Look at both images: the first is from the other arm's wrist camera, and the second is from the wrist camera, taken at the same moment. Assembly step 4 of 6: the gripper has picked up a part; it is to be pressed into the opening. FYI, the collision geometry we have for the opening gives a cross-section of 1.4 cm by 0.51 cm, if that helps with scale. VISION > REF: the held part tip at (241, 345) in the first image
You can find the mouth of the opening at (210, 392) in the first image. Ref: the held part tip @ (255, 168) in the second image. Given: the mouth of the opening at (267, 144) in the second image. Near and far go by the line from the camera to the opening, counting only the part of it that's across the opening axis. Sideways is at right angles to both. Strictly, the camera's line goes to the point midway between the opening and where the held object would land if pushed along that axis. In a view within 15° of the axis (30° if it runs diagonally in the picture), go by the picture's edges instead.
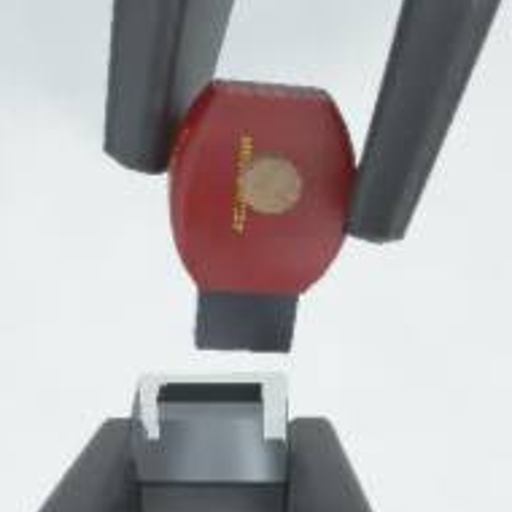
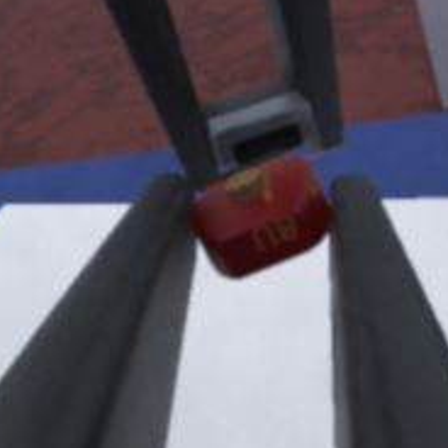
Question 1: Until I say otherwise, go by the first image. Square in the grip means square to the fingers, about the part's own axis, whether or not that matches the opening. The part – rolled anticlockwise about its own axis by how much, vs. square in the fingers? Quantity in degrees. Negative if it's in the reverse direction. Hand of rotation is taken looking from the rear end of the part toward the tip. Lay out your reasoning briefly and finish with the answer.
Across its tip, its midline runs from (195, 343) to (286, 347)
Square in the fingers, that would run from (197, 335) to (285, 355)
So it's rolled about 22° anticlockwise
Final answer: +22
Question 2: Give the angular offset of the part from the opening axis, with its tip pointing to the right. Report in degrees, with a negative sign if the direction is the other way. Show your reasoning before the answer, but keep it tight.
Tip at (241, 345)
30 mm back along its center line: (268, 121)
If it were straight, that would be at (236, 119)
The difference has a component of 32.1 px to the right
At about 8.55 px/mm, that's 32.1 / 8.55 = 3.8 mm
Its rear end leans asin(3.8 / 30) = 7° that way, so its tip points to the left
Final answer: -7
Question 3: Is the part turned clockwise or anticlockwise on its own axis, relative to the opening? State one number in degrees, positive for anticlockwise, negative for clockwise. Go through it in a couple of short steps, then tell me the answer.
Across its tip, its midline runs from (195, 343) to (286, 347)
Matched to the opening, that would run from (195, 340) to (286, 350)
So it's rolled about 7° anticlockwise
Final answer: +7
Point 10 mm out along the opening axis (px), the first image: (207, 325)
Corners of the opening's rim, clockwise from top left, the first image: (159, 383), (263, 382), (263, 402), (155, 403)
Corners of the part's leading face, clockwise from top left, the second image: (222, 172), (280, 148), (287, 163), (230, 187)
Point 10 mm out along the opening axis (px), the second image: (277, 160)
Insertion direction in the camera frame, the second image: [-0.22, -0.27, 0.94]
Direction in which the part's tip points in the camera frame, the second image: [-0.10, -0.31, 0.95]
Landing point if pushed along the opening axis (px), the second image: (250, 158)
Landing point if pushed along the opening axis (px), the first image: (242, 386)
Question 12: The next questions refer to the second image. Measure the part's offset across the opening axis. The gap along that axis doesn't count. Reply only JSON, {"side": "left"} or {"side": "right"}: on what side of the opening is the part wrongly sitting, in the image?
{"side": "left"}
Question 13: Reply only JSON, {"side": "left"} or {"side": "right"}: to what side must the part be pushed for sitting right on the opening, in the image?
{"side": "right"}
